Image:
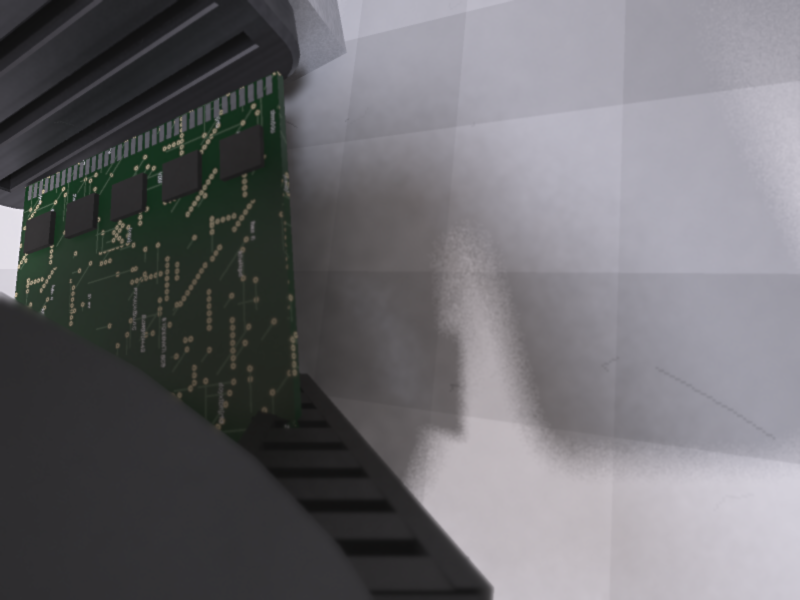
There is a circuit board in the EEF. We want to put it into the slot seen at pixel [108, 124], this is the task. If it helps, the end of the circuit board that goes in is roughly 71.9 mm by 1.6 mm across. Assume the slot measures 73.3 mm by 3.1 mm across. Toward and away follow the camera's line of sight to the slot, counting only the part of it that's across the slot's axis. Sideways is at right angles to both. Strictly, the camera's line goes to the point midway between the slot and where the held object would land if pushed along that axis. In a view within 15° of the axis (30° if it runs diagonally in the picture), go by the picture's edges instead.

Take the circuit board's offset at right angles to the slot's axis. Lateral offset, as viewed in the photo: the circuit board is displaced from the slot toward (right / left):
Right

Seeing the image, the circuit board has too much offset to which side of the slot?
The right

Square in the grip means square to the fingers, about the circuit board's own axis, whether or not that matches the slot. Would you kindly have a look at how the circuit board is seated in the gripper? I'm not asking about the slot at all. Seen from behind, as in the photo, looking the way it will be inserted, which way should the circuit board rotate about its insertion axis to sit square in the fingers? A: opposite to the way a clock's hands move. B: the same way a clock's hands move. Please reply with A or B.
B

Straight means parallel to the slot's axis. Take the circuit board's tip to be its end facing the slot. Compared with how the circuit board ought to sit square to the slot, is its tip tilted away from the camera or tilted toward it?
Toward it

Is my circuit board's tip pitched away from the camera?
No.

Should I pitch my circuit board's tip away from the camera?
Yes.

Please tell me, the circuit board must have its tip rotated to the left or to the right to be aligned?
To the left.
